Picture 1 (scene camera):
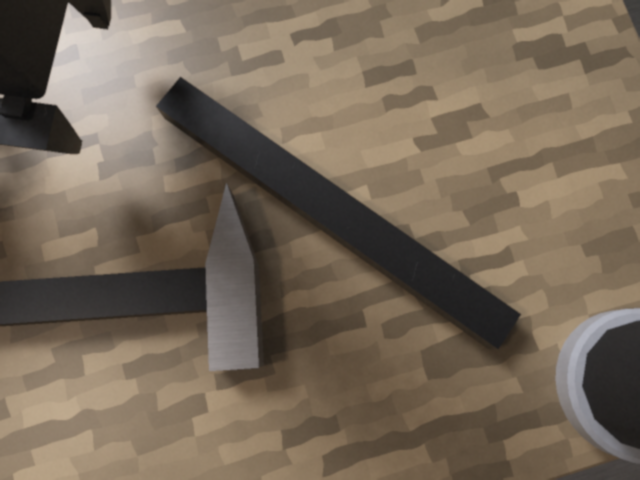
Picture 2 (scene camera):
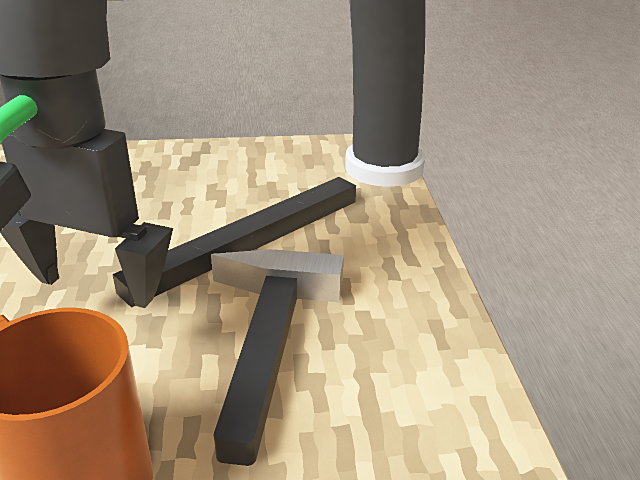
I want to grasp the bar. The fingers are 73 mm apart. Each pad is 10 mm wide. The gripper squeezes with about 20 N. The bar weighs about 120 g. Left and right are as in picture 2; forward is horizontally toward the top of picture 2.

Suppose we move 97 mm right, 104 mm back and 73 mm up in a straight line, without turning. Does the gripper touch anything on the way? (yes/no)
no
